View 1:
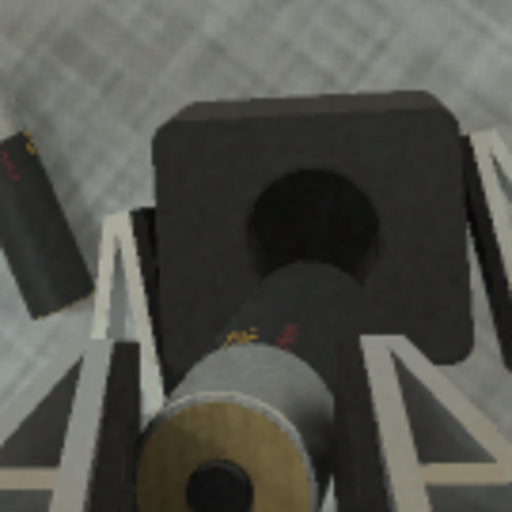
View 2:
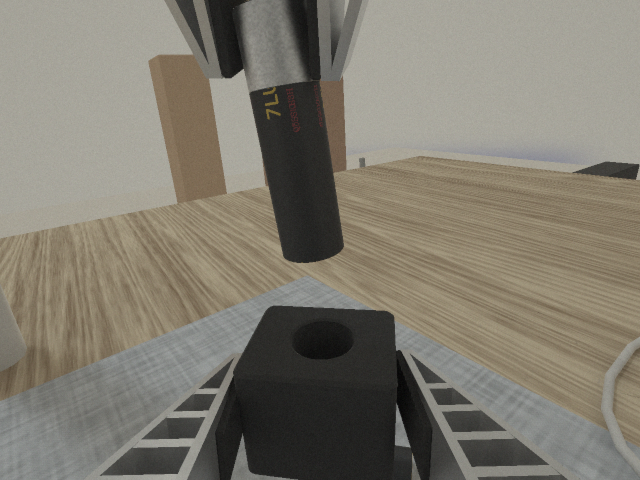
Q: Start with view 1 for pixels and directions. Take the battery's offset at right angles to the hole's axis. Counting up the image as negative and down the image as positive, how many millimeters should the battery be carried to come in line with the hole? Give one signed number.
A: -5 mm
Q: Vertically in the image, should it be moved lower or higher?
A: Higher
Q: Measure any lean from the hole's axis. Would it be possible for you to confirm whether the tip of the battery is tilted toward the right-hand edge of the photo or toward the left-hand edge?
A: It is tilted toward the right-hand edge.
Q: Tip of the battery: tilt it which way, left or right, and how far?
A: 7° to the left
